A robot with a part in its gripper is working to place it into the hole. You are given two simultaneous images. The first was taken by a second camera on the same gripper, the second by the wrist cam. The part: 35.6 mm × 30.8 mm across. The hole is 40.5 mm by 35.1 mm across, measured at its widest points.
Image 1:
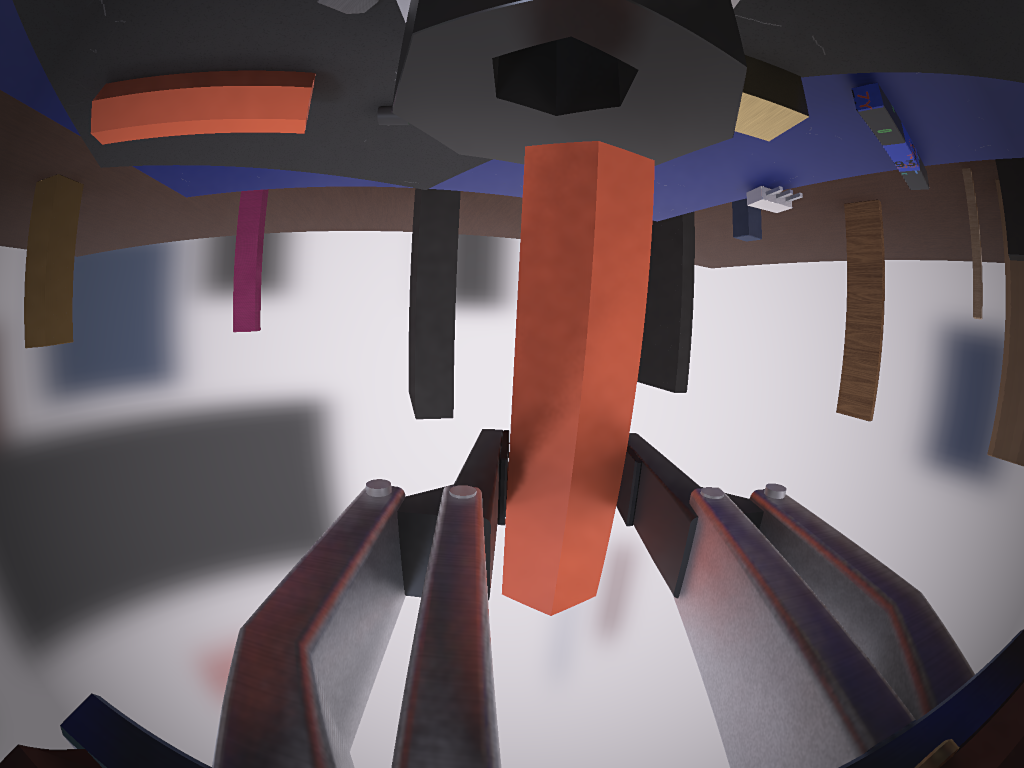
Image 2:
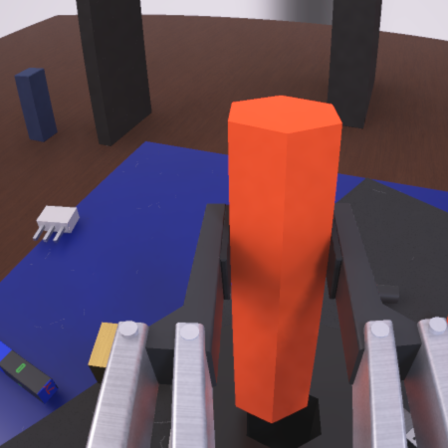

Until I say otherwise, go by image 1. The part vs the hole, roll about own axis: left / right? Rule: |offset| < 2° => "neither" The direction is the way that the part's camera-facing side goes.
neither
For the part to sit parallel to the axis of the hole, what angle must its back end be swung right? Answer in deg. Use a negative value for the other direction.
2
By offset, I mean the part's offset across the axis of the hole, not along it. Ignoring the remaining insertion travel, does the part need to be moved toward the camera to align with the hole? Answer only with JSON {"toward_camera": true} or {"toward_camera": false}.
{"toward_camera": true}
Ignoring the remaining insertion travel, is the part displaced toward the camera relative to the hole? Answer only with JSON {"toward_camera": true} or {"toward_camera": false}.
{"toward_camera": false}
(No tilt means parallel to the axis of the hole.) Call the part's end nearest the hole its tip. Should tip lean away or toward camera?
away
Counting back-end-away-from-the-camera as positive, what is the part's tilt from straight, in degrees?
7 degrees
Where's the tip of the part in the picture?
[585, 161]
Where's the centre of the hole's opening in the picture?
[562, 82]
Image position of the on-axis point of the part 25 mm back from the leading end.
[580, 255]
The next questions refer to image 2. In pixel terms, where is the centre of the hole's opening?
[283, 417]
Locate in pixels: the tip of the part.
[271, 390]
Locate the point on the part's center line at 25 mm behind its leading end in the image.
[273, 356]
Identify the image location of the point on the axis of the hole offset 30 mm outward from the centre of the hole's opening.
[286, 388]
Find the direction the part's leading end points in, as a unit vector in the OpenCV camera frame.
[-0.02, 0.91, 0.41]
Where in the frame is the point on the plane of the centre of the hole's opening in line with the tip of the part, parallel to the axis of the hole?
[270, 411]
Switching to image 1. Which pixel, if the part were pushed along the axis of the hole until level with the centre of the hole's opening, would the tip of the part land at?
[585, 90]
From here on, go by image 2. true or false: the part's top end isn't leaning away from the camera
false
